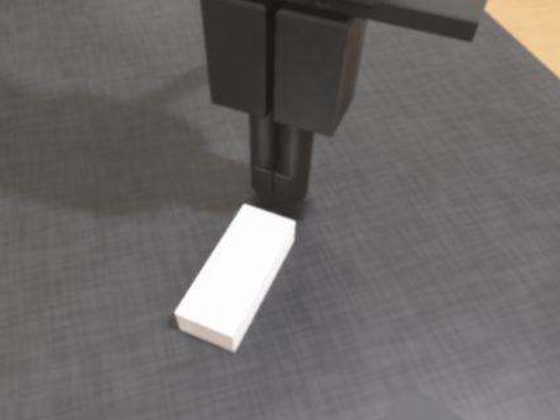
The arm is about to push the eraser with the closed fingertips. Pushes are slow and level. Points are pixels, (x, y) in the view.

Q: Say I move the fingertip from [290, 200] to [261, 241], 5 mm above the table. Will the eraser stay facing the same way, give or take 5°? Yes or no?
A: Yes
